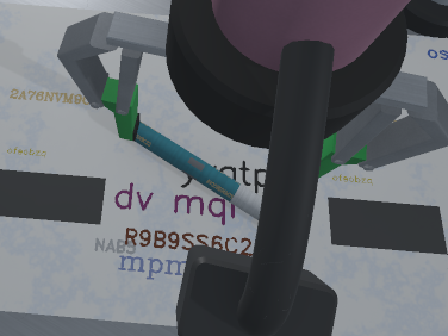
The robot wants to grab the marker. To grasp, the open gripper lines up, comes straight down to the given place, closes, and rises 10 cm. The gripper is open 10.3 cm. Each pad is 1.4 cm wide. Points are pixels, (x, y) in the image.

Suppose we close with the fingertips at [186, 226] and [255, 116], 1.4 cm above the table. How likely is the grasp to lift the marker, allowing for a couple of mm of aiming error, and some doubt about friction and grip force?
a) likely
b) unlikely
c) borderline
b
